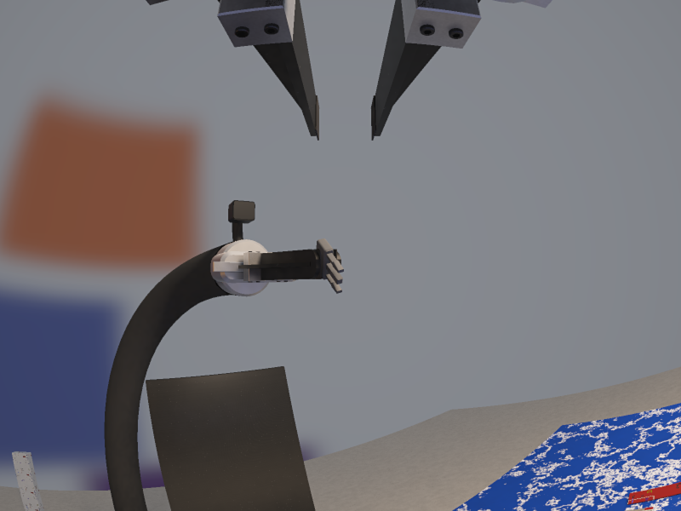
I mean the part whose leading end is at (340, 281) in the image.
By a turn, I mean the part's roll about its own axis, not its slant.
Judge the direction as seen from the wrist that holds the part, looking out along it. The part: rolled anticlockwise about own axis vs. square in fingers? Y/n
no
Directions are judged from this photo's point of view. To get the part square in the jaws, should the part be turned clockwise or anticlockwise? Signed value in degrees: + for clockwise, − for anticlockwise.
18
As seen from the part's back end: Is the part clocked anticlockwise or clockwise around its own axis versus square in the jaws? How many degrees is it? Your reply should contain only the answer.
18° clockwise
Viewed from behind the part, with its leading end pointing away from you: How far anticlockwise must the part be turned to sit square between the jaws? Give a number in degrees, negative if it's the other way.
18
